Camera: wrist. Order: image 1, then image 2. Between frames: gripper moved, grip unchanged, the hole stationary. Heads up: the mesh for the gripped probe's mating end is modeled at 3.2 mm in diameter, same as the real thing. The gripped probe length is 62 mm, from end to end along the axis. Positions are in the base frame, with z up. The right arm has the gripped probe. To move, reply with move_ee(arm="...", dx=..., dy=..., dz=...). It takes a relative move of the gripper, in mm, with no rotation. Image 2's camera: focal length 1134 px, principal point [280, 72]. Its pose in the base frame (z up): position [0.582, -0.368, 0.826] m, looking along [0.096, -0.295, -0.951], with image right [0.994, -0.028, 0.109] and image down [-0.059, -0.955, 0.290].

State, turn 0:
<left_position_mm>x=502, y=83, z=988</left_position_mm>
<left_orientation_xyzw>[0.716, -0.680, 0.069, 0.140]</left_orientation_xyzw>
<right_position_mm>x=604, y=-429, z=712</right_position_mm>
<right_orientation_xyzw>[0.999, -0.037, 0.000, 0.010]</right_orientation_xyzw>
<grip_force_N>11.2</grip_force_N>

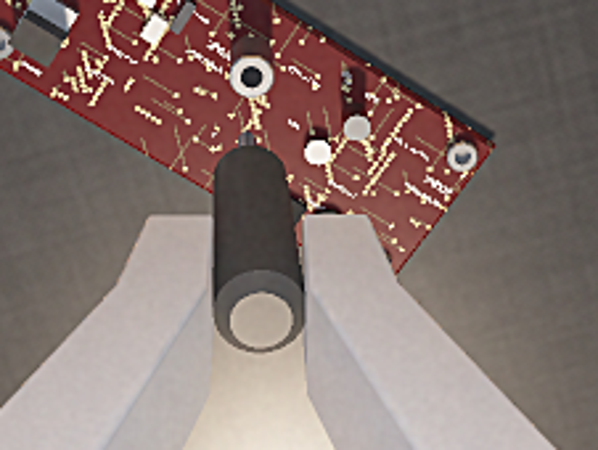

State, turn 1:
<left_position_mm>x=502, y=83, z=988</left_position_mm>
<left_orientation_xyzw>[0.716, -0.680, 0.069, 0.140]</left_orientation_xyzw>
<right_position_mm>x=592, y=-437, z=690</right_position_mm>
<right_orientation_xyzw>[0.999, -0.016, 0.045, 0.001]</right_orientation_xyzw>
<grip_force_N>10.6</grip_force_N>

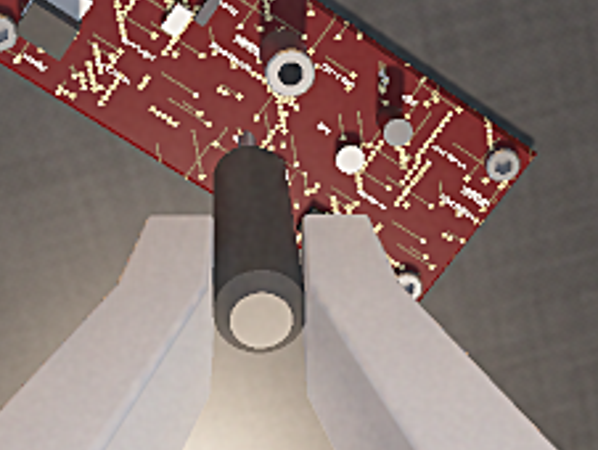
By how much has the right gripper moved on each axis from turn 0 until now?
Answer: x=-12, y=-8, z=-22

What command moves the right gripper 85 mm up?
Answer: move_ee(arm="right", dx=0, dy=0, dz=85)
